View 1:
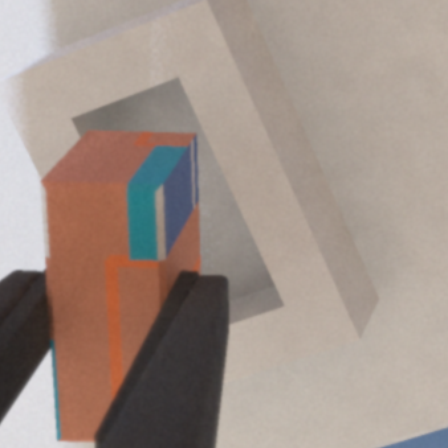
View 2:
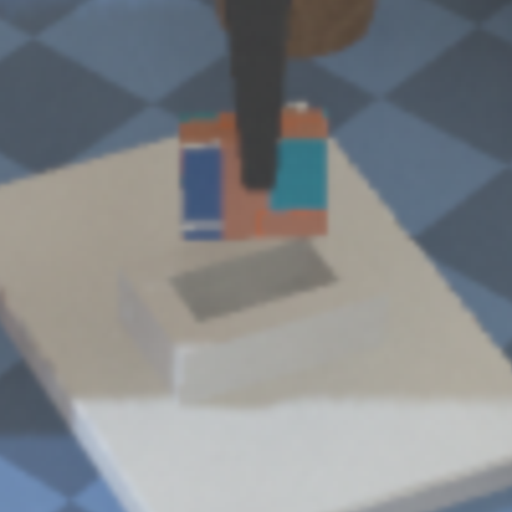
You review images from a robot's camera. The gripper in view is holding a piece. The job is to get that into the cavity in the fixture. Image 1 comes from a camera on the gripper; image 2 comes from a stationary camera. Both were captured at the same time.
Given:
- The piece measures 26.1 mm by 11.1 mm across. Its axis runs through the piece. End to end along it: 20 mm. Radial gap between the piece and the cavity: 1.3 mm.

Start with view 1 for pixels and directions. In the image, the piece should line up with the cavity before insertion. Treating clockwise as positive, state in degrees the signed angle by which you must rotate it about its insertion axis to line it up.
-23°
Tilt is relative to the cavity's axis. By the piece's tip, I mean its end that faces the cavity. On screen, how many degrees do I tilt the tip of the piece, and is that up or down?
2°, up
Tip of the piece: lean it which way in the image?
Right
